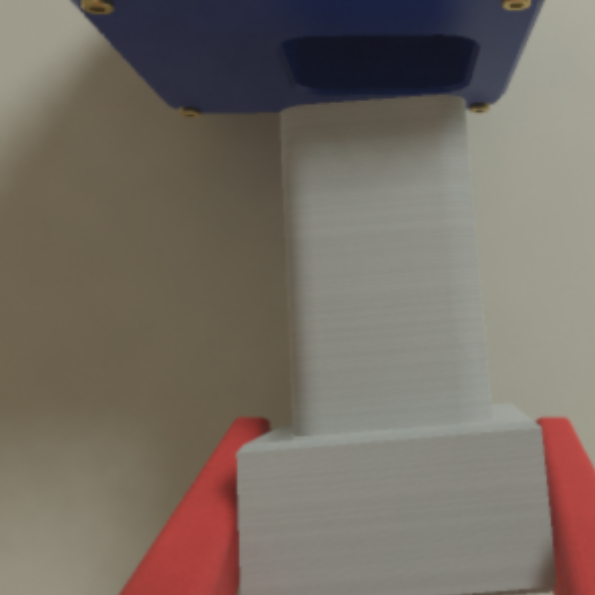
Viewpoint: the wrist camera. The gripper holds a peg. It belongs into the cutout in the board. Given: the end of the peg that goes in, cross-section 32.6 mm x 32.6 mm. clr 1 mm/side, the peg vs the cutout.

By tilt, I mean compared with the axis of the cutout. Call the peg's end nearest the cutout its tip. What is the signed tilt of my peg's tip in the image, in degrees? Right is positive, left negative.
-3°
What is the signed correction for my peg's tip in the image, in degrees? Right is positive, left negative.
3°
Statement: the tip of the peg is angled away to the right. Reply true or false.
false
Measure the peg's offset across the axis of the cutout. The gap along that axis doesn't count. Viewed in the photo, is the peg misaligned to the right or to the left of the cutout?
Left
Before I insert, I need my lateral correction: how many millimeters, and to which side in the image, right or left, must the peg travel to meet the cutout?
1 mm, right
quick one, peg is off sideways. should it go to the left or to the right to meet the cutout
to the right
